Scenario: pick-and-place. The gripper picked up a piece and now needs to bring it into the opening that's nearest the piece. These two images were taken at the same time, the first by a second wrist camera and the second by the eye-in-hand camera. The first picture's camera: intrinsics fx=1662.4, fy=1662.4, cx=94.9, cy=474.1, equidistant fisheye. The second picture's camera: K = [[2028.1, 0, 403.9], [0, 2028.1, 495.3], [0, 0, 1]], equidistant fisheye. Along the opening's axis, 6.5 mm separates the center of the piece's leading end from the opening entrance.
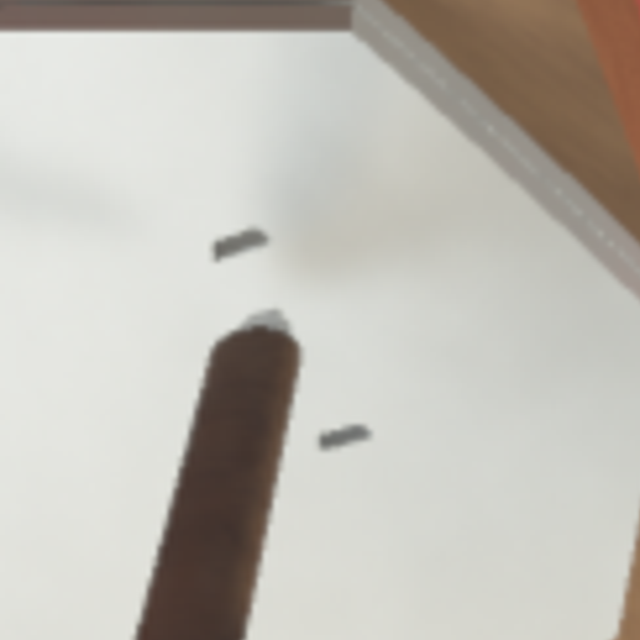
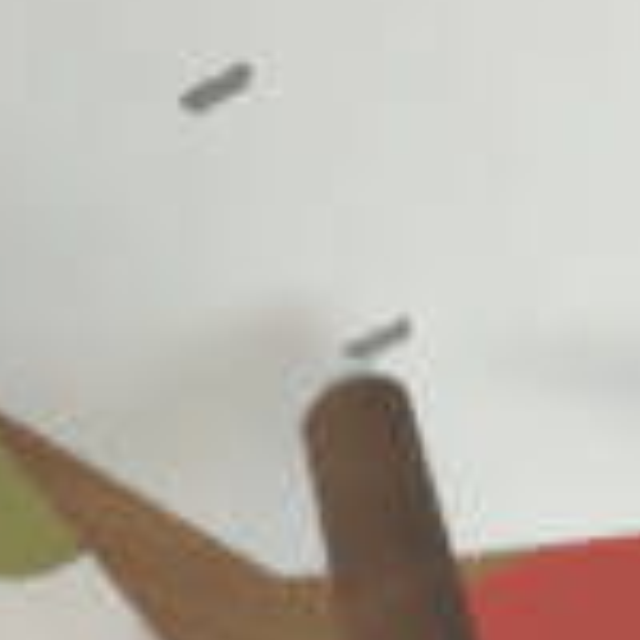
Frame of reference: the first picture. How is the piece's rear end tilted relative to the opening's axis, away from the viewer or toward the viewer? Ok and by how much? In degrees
0.5° away

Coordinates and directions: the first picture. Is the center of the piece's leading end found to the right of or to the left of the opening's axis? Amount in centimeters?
0.29 cm right

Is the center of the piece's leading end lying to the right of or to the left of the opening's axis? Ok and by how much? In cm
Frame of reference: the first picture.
0.29 cm right

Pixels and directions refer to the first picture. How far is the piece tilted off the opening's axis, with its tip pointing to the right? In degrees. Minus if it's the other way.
3.5

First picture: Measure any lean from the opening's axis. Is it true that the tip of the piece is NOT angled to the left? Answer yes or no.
yes

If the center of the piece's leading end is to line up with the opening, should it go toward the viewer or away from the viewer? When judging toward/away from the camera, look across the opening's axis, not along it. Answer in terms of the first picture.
toward

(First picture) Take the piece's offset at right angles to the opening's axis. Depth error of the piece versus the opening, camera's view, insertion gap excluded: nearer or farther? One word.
farther
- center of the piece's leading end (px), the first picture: (264, 314)
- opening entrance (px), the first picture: (237, 244)
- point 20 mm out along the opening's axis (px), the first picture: (213, 404)
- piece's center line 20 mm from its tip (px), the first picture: (224, 489)
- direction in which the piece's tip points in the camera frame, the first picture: [0.21, -0.68, 0.70]
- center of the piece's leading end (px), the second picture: (345, 372)
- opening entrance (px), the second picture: (380, 342)
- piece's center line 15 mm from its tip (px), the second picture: (376, 504)
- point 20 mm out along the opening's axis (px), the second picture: (406, 514)
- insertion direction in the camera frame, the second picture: [-0.09, -0.59, 0.80]
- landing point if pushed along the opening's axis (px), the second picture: (339, 321)
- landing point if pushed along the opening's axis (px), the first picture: (270, 266)

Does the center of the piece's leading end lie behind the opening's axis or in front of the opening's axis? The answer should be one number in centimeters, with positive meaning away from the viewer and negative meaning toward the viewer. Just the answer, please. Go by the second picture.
-0.22
